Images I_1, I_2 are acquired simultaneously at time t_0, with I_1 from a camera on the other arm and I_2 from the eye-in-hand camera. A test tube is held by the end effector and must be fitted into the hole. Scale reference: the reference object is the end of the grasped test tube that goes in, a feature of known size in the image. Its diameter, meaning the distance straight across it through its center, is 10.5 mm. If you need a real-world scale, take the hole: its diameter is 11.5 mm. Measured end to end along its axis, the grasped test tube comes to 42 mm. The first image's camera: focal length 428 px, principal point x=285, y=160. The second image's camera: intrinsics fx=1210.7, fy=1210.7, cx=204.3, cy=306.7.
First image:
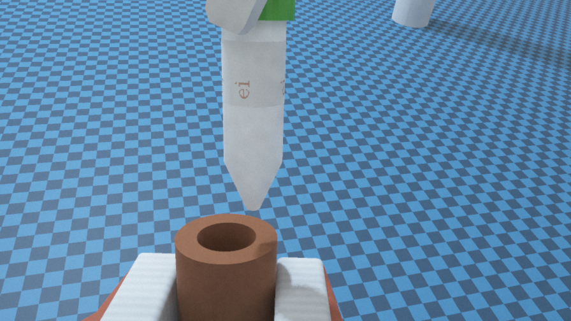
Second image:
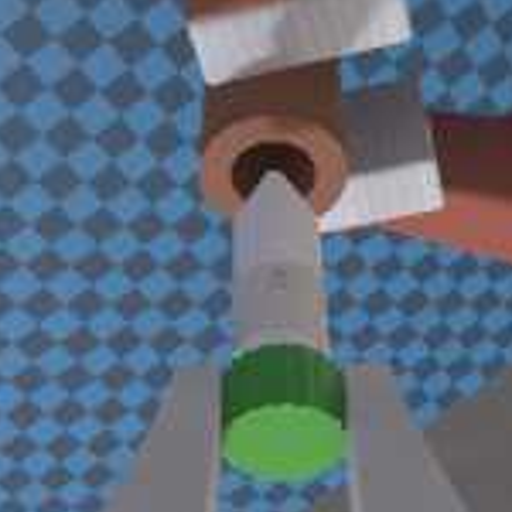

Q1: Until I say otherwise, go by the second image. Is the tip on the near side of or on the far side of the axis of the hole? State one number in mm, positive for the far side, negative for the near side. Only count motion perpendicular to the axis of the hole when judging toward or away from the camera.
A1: -5.2

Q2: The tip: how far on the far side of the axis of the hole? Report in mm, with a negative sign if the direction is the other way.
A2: -5.2

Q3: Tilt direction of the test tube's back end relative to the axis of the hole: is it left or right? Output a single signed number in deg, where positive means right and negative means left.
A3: 1

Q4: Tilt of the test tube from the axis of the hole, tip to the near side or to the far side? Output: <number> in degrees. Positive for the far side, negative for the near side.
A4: 0
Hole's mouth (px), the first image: x=226, y=236
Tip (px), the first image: x=252, y=207
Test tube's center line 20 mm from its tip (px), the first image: x=253, y=102
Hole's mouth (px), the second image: x=273, y=175
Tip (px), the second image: x=273, y=178
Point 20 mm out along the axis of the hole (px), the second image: x=275, y=282
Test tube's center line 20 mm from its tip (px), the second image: x=278, y=292
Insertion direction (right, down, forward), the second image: [0.03, -0.72, 0.69]
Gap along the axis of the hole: 6.9 mm
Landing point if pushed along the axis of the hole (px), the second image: x=273, y=144
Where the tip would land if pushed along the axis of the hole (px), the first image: x=252, y=240

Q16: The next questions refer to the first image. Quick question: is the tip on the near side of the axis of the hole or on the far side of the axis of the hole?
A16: Near side

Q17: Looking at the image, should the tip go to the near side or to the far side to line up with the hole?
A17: Far side
